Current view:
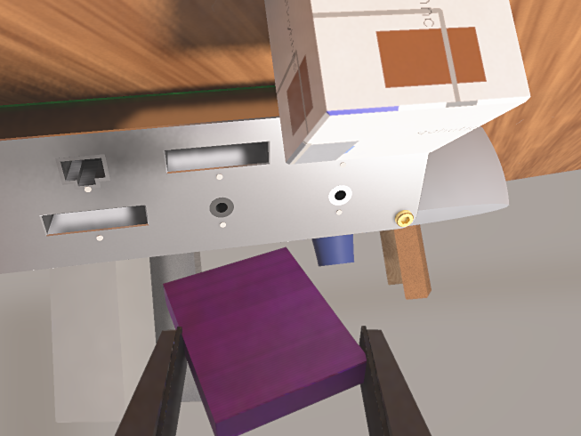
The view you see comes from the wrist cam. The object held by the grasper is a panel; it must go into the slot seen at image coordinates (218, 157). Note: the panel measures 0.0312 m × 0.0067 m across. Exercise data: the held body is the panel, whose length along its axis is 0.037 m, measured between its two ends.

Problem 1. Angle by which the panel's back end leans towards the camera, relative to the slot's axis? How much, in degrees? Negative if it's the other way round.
-1
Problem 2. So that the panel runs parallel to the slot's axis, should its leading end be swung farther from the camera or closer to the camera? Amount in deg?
1 deg farther
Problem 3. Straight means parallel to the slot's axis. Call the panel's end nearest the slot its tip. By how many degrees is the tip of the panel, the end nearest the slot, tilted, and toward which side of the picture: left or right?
15° to the left
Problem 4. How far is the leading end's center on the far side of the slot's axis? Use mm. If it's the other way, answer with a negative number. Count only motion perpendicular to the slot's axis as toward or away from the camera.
6.7
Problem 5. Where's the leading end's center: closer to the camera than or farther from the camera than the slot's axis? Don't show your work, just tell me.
Farther
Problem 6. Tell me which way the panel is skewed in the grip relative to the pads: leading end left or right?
Left
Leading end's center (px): x=227, y=274
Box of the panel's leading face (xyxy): [162, 246, 285, 304]
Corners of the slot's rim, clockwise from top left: x=164, y=151, x=268, y=142, x=268, y=163, x=167, y=172
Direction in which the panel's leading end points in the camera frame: [-0.40, -0.49, 0.78]
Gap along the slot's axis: 45.5 mm
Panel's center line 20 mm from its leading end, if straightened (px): x=237, y=339
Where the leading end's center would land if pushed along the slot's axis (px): x=213, y=176
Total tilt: 15 deg
